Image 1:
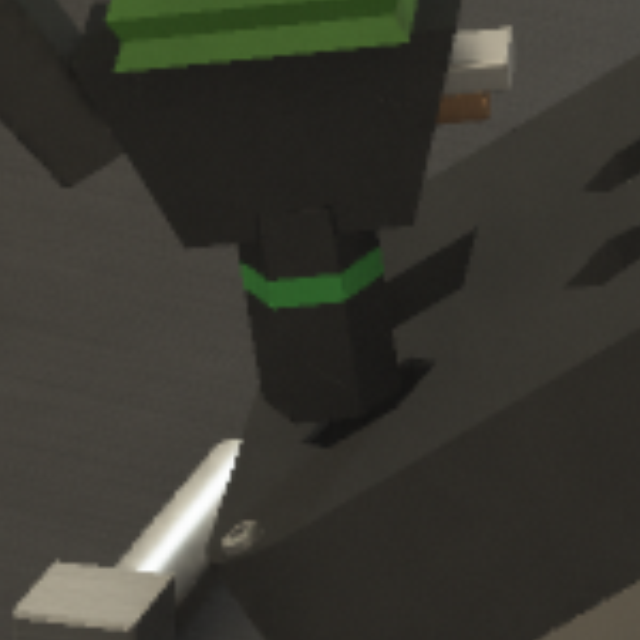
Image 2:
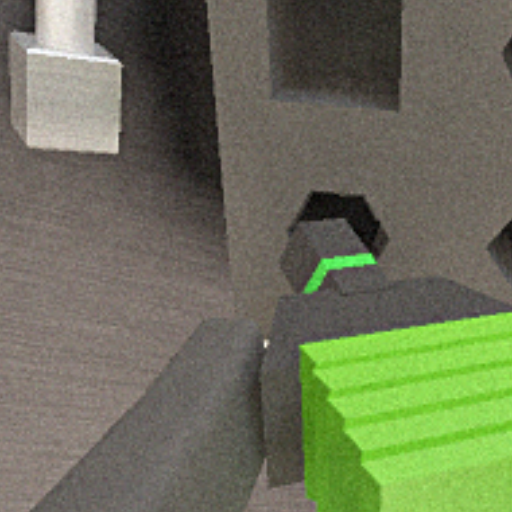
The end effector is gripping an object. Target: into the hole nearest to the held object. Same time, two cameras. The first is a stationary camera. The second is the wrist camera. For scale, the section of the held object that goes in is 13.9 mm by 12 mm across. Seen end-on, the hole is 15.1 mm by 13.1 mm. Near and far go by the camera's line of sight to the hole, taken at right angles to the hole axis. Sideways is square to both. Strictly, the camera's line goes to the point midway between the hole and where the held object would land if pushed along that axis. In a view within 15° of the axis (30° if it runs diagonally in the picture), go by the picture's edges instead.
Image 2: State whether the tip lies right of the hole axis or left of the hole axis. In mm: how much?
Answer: left, 1.2 mm
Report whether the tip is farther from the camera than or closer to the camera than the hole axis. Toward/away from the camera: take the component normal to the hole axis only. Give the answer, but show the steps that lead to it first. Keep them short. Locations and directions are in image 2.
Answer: Image 2: tip at (321, 254), hole at (338, 236)
Image 1: tip at (332, 396), hole at (369, 402)
Let g be the gap along the axis, d the offset away from image 2's camera, and s the offset to the right in image 2
s ≈ -1.2 mm
In image 2 it looks 3.7 mm out along the axis: 0.41 g + 0.91 d + 0.01 s = 3.7
In image 1 it looks 2.6 mm out along the axis: 0.97 g - 0.2 d - 0.16 s = 2.6
Solving: g = 3.0 mm, d = 2.7 mm
Answer: farther
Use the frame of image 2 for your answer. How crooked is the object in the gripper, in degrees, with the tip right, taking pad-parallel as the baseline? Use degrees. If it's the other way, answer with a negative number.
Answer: -26
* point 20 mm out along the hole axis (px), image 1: (256, 242)
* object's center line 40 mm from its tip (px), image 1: (273, 23)
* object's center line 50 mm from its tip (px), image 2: (445, 449)
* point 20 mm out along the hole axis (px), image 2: (314, 290)
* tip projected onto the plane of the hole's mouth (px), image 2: (324, 247)
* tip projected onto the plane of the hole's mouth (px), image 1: (349, 420)
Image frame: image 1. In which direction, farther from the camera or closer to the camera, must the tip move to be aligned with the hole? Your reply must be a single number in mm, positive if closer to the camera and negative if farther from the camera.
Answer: -1.3
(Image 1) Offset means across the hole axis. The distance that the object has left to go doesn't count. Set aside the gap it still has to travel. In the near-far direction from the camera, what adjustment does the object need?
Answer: Move it farther from the camera.
